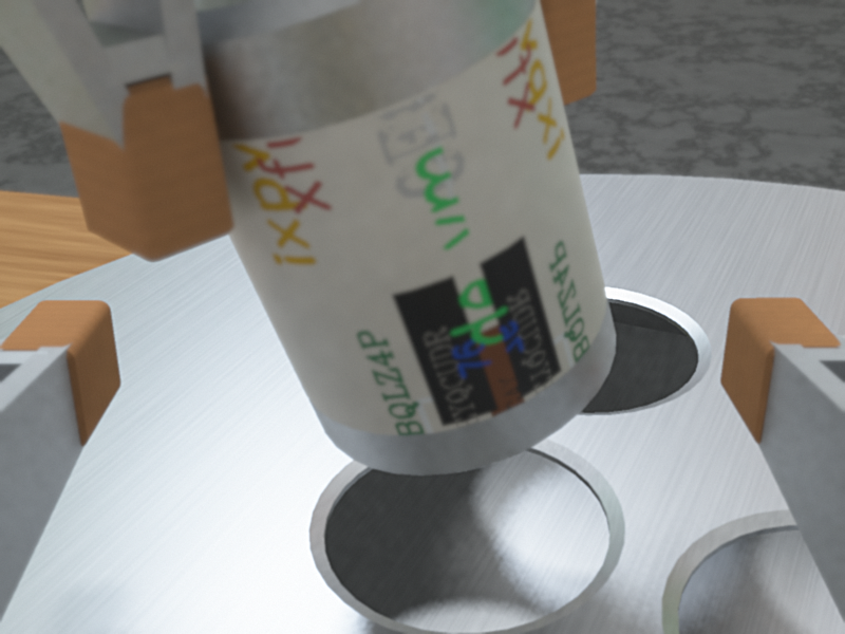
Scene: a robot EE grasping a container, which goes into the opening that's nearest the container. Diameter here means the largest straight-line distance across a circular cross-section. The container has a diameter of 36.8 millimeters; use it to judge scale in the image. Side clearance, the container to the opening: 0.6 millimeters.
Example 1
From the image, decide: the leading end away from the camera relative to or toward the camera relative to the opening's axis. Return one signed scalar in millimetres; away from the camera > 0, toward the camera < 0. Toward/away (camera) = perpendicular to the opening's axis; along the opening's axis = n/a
-1
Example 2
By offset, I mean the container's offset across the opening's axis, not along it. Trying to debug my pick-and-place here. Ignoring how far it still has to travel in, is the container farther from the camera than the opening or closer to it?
Closer
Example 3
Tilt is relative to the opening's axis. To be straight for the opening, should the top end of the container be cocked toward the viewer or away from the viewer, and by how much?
Away from the viewer, 6°
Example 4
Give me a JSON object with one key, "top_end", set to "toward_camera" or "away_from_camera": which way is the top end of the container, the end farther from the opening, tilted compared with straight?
{"top_end": "toward_camera"}
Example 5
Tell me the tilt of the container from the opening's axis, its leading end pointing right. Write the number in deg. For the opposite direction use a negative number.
+14
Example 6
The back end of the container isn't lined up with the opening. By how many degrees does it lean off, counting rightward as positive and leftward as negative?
-14°
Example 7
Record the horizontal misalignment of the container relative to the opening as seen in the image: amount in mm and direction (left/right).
1 mm right
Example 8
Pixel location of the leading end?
(466, 373)
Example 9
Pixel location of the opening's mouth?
(465, 518)
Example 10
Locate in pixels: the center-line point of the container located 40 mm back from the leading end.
(359, 69)
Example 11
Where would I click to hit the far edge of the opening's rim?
(462, 433)
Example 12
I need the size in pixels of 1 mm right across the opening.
7.5
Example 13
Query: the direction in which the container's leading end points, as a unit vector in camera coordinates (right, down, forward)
[0.29, 0.78, 0.56]
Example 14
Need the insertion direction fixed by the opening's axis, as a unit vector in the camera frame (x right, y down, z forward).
[0.06, 0.87, 0.49]
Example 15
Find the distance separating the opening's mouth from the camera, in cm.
13.4 cm
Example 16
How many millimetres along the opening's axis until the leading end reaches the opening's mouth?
23 mm
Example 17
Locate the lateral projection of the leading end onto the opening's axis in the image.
(458, 370)
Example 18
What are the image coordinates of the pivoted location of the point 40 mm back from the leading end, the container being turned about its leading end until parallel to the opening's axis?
(453, 40)
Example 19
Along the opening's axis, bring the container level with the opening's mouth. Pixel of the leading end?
(472, 521)
